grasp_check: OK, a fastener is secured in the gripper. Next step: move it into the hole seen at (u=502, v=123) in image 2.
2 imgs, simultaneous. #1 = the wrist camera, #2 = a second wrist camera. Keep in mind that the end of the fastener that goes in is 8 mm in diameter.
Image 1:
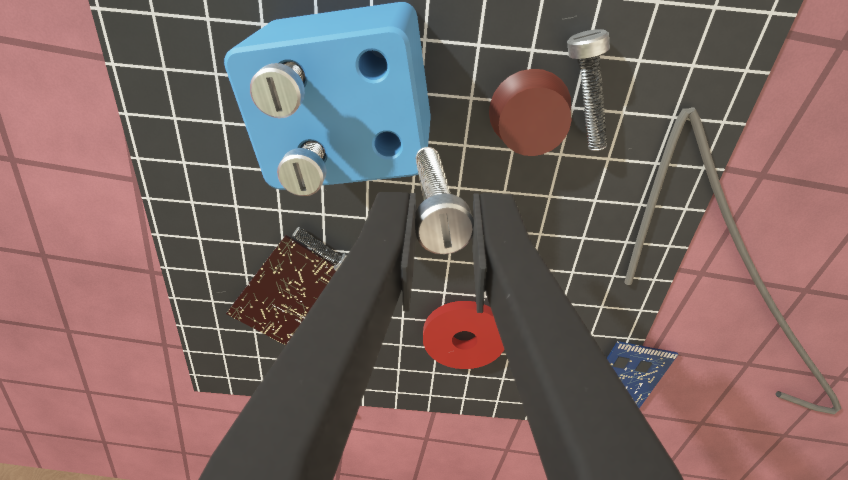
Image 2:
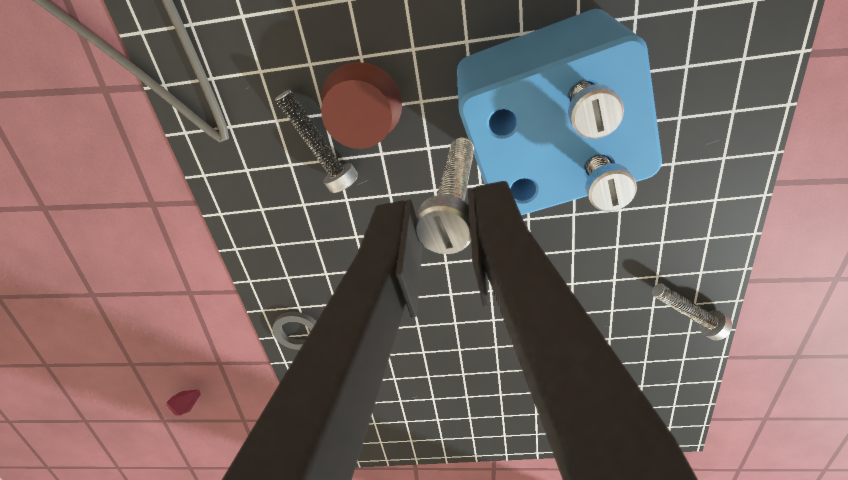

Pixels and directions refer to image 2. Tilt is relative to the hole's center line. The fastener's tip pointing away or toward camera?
toward

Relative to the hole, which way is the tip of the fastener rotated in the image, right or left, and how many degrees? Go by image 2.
Right, 7.7 degrees

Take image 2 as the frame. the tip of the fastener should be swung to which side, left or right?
left

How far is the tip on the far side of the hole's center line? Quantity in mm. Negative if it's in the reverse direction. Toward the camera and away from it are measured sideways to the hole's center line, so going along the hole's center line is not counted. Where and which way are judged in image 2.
1.3

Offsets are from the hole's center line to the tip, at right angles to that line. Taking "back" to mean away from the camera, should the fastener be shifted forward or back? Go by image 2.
forward
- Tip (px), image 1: [427, 157]
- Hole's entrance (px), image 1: [387, 145]
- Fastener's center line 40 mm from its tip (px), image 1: [442, 217]
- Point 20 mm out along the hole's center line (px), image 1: [381, 170]
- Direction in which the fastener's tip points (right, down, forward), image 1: [-0.09, -0.54, 0.84]
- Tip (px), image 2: [462, 148]
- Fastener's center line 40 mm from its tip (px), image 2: [446, 217]
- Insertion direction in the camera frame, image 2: [0.04, -0.56, 0.83]
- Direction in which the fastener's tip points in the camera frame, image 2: [0.17, -0.60, 0.78]
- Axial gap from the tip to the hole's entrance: 11.5 mm
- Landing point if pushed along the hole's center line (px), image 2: [461, 134]
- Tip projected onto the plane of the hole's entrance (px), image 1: [428, 143]

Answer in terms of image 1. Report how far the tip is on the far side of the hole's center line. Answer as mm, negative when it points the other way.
-3.3

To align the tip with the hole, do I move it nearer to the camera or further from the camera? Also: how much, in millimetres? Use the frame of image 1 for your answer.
Further, 3.3 mm

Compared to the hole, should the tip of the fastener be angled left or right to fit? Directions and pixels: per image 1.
Right.

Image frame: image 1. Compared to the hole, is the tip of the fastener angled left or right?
Left.
